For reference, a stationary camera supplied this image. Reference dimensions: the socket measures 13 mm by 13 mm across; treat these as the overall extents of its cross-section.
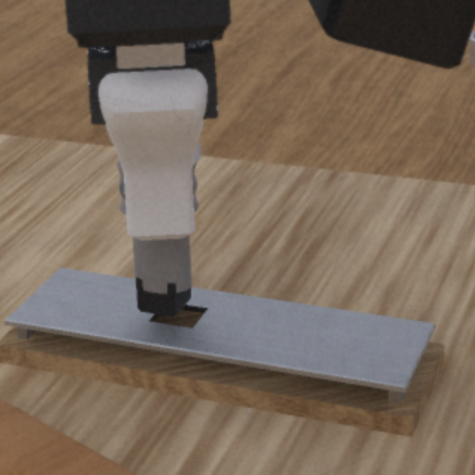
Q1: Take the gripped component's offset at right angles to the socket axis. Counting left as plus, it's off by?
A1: 3.7 mm

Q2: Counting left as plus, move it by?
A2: -3.7 mm

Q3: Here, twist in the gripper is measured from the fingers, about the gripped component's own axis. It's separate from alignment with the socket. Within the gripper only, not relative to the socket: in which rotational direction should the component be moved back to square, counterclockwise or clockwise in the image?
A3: Counterclockwise
